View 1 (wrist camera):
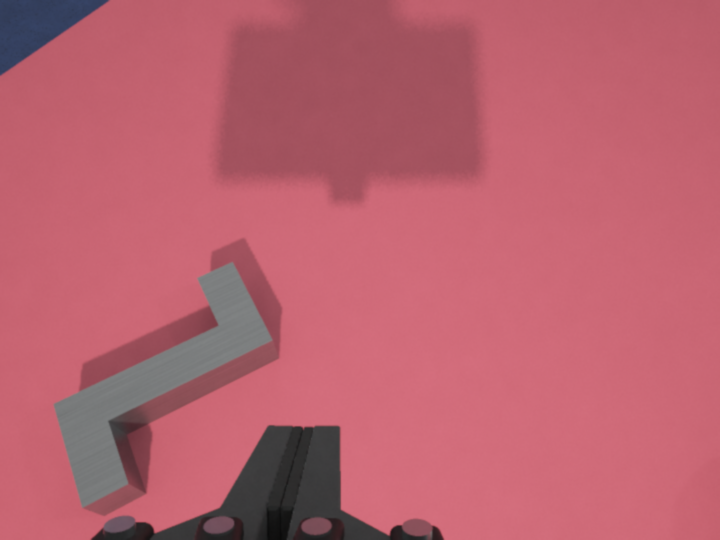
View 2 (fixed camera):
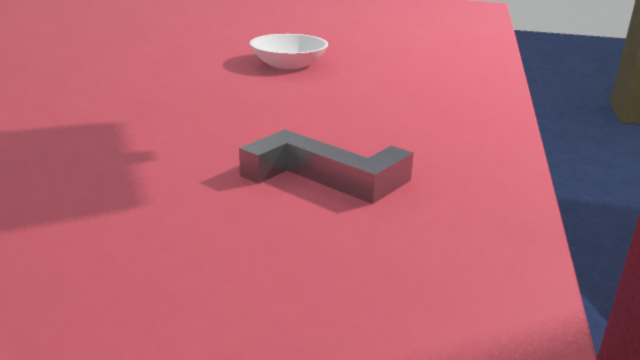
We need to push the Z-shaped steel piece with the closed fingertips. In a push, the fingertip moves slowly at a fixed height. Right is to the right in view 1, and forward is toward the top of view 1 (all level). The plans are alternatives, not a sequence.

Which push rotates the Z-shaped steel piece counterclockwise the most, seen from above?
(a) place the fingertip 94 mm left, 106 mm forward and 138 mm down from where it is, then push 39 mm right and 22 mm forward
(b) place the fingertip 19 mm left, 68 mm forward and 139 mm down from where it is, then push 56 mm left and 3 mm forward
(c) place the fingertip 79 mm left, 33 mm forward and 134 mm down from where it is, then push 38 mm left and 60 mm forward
(b)

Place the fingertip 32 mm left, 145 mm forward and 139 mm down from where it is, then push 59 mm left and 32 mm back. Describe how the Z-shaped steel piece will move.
It slides, and turns counterclockwise by about 25° (seen from above).

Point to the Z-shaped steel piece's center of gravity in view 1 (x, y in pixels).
(173, 379)

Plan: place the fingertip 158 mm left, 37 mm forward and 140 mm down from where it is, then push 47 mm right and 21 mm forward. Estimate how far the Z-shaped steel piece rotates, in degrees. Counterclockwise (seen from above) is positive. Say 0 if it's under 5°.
0

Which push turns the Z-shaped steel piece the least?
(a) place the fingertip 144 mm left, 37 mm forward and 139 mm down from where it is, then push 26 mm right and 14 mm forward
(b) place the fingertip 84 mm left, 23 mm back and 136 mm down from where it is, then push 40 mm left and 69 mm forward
(a)
